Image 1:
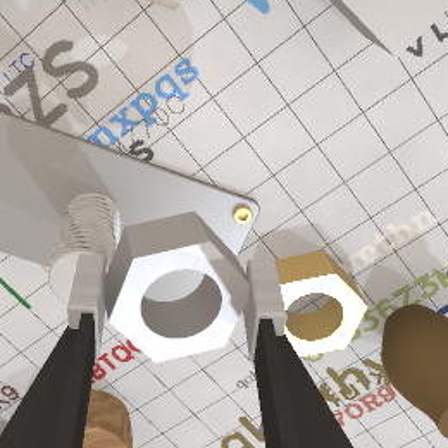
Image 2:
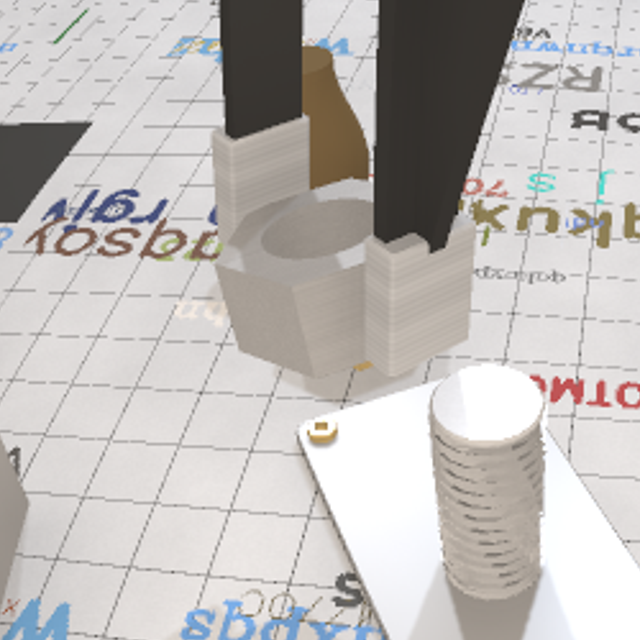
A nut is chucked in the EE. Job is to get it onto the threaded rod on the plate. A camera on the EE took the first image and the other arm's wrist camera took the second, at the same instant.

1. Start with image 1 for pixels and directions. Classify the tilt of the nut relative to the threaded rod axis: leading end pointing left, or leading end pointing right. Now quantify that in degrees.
Left, 10°
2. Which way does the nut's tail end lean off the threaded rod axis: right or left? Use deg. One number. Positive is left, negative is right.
-10
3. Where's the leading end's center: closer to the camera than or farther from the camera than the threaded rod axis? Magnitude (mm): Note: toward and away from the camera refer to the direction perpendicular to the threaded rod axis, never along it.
Closer, 11.7 mm
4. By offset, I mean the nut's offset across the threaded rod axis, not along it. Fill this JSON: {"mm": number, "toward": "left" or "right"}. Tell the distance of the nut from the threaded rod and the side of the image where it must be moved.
{"mm": 24.2, "toward": "left"}
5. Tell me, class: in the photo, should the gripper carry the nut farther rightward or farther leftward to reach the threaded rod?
It should carry it farther leftward.
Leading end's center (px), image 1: (168, 269)
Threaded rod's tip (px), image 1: (80, 280)
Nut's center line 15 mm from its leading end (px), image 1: (179, 300)
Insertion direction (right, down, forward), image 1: [0.03, -0.47, 0.88]
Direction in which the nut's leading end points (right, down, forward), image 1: [-0.14, -0.47, 0.87]
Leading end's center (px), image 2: (343, 316)
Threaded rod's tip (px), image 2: (486, 401)
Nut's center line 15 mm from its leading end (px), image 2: (325, 238)
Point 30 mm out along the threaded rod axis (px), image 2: (482, 253)
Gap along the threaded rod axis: 8.9 mm
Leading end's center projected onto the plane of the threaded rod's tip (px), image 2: (348, 356)
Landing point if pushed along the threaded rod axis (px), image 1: (168, 253)
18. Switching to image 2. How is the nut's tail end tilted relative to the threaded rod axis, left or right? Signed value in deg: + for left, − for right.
6
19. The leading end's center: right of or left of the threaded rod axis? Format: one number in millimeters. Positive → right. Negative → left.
-22.6
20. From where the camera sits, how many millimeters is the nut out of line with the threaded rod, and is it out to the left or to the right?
22.6 mm, to the left
